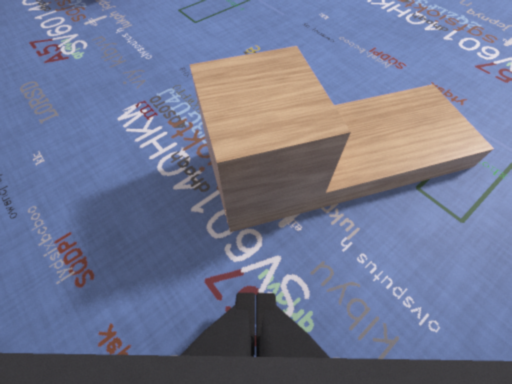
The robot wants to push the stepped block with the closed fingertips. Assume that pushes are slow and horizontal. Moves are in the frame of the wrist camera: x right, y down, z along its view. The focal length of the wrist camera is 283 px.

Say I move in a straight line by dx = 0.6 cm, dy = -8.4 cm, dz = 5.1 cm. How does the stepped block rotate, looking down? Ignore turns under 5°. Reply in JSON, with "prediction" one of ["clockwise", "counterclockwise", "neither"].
{"prediction": "clockwise"}
